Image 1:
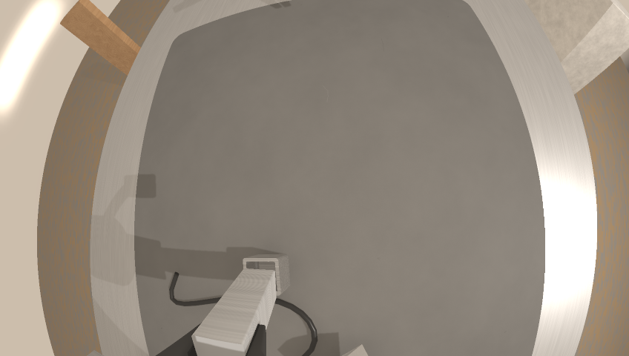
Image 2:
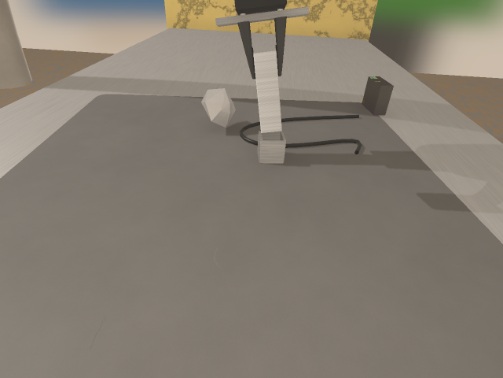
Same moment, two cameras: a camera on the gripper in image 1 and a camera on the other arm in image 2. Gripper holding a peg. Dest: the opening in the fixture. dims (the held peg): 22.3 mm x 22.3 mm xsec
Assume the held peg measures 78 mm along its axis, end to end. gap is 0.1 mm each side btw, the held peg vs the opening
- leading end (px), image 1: [259, 283]
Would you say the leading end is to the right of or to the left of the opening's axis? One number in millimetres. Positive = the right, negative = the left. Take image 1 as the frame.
1.1
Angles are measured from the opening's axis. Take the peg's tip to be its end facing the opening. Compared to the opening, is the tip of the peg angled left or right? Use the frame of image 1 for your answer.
Left.
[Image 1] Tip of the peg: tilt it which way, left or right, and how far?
9° to the right
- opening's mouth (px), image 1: [261, 276]
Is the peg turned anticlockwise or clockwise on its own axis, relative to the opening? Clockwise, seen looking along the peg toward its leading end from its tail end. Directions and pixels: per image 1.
clockwise
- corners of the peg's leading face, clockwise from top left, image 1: [243, 268], [274, 270], [276, 298], [246, 296]
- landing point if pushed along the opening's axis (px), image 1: [262, 282]
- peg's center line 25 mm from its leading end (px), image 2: [269, 106]
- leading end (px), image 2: [271, 129]
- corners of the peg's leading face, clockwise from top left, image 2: [261, 128], [280, 126], [282, 130], [261, 133]
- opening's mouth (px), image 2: [272, 136]
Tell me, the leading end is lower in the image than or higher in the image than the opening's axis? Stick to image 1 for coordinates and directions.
lower
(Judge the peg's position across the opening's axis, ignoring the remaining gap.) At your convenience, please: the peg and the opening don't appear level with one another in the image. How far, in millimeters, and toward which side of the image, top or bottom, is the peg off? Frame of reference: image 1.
Toward the bottom, 3.9 mm
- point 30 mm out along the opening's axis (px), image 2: [274, 109]
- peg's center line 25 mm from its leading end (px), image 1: [250, 301]
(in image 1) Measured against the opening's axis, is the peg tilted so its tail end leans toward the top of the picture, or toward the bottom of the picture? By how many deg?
12 degrees down
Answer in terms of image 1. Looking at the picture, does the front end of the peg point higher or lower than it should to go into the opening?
higher
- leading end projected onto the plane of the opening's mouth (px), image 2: [270, 134]
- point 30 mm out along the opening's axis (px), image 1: [242, 286]
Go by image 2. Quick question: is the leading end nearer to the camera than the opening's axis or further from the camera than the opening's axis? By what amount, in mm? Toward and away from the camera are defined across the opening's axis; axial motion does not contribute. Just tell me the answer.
3.8 mm further
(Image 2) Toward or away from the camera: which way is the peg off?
Away from the camera
